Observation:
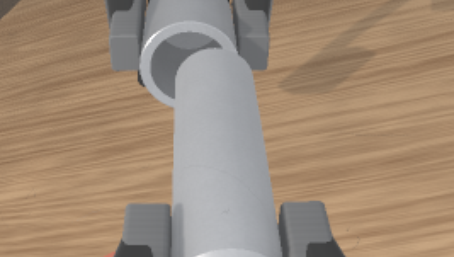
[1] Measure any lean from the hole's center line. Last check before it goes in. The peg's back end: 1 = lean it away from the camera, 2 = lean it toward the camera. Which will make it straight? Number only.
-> 2
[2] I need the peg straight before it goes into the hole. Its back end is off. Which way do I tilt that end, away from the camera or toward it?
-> Toward the camera.
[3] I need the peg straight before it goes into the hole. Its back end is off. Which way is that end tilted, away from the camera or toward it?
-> Away from the camera.
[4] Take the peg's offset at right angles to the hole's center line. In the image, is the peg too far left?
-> No
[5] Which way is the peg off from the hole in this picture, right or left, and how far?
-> Right, 6.8 mm
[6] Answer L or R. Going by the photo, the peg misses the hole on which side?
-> R
